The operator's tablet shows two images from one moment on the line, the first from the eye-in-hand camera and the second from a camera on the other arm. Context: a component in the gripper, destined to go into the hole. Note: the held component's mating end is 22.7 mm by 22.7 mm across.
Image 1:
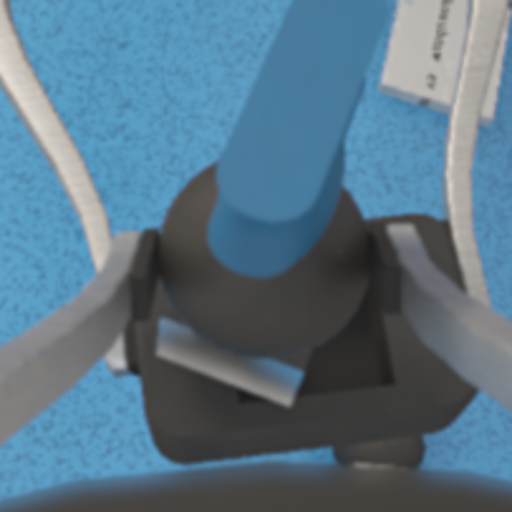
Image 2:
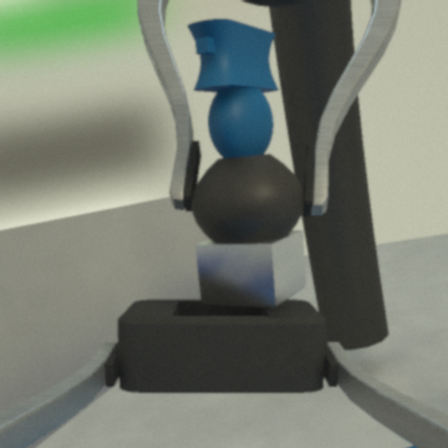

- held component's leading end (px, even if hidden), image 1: (247, 321)
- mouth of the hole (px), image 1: (305, 318)
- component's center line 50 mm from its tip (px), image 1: (284, 174)
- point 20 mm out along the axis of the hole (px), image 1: (314, 282)
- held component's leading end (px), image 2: (255, 296)
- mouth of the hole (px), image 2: (220, 308)
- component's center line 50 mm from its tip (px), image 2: (240, 113)
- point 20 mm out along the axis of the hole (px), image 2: (220, 238)
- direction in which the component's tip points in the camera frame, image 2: [0.09, 0.96, 0.27]
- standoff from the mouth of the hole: 3 mm
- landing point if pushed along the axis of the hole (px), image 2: (254, 308)
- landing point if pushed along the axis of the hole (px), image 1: (247, 327)
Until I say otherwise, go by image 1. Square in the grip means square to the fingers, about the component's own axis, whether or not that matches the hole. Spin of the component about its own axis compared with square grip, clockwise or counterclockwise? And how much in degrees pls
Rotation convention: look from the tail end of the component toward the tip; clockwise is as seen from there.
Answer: clockwise, 21°
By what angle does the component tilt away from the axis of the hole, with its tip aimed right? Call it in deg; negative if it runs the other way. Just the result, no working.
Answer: -4
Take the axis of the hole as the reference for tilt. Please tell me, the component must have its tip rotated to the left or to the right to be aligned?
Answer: To the right.
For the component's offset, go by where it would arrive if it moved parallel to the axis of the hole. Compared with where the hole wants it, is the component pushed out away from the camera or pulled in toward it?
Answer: Pulled in
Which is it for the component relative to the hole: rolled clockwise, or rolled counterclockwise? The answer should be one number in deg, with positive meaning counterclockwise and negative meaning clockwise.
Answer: -28
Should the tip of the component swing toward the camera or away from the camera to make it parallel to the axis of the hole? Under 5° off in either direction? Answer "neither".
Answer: away
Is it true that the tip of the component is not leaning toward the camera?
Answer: No
